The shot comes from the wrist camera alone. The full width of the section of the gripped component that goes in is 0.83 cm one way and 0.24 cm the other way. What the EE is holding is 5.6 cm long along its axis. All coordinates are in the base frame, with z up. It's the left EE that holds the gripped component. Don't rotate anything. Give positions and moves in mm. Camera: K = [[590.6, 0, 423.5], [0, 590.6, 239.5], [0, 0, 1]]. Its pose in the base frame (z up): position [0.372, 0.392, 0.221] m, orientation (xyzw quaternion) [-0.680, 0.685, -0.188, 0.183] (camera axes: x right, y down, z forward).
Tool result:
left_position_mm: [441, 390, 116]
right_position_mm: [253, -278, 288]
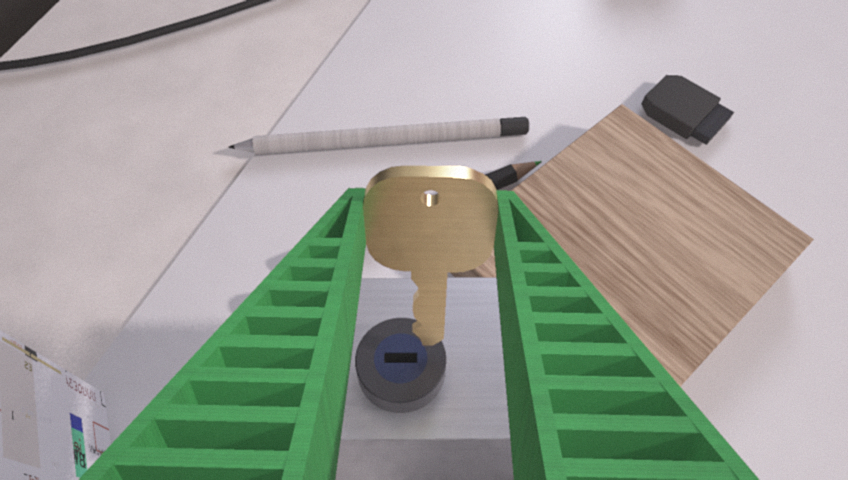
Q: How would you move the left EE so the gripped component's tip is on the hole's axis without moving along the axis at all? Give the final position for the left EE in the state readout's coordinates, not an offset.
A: [440, 397, 116]
